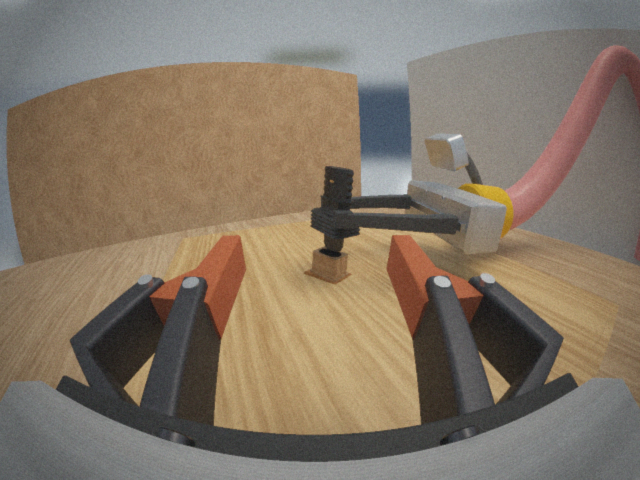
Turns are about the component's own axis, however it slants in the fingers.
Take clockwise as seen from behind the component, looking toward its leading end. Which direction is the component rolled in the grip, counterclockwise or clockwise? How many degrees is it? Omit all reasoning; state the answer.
25.6 deg counterclockwise

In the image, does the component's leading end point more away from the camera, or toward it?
Away

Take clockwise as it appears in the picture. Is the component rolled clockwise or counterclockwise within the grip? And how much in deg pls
25.6 deg counterclockwise

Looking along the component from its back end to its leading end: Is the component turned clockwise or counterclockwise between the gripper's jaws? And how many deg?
25.6 deg counterclockwise
